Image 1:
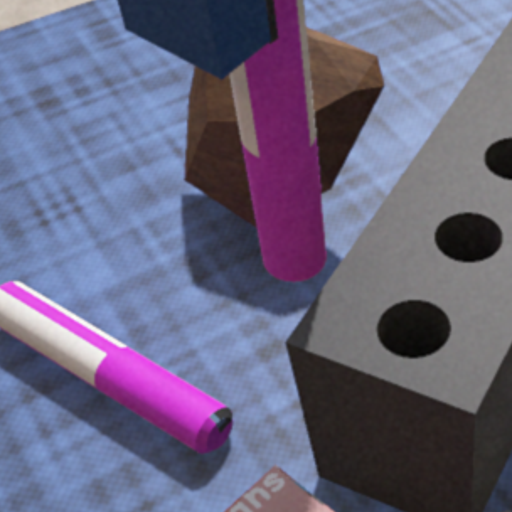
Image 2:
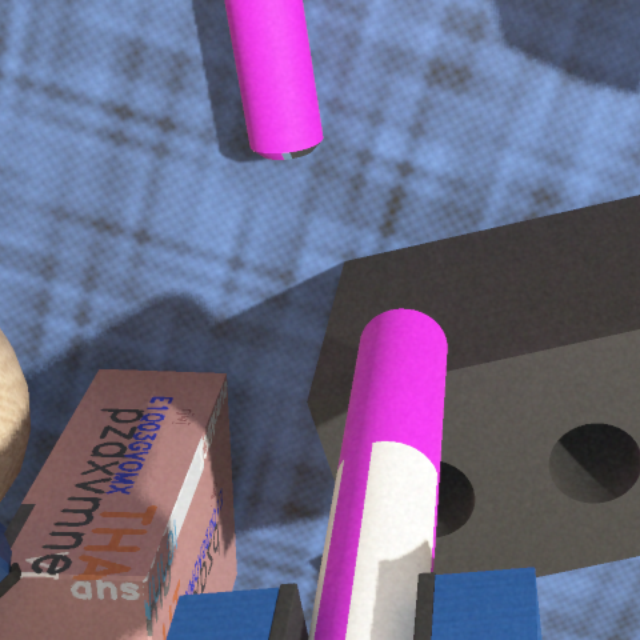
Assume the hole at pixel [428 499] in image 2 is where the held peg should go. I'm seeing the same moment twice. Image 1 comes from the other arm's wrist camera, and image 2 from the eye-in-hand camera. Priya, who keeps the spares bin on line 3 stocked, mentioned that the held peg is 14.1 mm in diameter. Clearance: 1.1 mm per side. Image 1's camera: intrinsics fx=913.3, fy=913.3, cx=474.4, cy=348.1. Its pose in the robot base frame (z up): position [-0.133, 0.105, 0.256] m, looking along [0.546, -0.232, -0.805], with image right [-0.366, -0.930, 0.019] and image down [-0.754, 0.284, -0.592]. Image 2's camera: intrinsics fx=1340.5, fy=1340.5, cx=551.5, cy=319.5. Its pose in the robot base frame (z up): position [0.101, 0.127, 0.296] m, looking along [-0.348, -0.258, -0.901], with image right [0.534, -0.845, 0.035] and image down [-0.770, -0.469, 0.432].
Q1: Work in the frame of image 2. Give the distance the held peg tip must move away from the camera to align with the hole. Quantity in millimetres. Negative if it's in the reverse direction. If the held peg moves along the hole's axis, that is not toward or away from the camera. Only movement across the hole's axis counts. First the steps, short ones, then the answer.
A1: Image 2: tip at [404, 340], hole at [428, 499]
Image 1: tip at [295, 262], hole at [413, 328]
Let g be the gap along the axis, d the offset away from image 2's camera, and s the offset to the right in image 2
s ≈ -7.0 mm
In image 2 it looks -25.3 mm out along the axis: 0.55 g + 0.84 d + 0.02 s = -25.3
In image 1 it looks 16.4 mm out along the axis: 0.61 g - 0.6 d + 0.52 s = 16.4
Solving: g = 2.1 mm, d = -31.3 mm
Final answer: 31.3
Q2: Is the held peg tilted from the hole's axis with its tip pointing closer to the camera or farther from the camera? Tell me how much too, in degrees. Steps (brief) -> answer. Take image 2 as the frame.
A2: If it were straight, the held peg would be seen about 27° from end-on
It's seen about 31° from end-on
Its tail end leans 31 - 27 = 4° farther from the camera, so its tip points closer to the camera
Final answer: 4 degrees closer
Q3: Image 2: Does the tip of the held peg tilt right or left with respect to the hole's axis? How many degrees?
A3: 1 degree left
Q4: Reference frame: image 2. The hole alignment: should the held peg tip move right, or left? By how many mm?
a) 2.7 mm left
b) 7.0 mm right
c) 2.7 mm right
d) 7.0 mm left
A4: b
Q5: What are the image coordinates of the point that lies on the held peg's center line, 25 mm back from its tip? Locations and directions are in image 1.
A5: [285, 184]
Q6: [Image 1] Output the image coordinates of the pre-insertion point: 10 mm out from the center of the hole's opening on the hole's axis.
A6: [412, 299]
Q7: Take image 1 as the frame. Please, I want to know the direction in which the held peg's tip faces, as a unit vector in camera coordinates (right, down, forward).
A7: [-0.08, 0.56, 0.83]
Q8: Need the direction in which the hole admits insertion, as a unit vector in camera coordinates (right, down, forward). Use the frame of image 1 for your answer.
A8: [-0.02, 0.59, 0.81]
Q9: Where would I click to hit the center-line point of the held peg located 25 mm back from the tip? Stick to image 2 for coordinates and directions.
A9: [394, 427]
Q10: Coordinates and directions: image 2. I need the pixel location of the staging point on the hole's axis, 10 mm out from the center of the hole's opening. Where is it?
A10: [425, 532]
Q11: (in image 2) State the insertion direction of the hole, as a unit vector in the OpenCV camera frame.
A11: [-0.03, -0.43, 0.90]
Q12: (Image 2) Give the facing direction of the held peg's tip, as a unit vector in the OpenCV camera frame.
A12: [-0.04, -0.49, 0.87]
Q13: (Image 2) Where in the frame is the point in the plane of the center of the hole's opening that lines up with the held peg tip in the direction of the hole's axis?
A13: [405, 335]
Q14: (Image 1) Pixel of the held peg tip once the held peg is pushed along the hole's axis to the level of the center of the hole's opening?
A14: [297, 268]
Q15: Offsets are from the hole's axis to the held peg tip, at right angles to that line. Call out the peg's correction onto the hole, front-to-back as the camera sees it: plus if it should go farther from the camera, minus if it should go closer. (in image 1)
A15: -21.5 mm
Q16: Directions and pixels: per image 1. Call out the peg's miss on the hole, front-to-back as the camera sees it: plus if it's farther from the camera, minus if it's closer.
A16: +21.5 mm
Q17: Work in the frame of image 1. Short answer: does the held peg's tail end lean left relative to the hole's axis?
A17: no
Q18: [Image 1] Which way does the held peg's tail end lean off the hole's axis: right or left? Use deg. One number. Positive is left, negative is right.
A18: -3
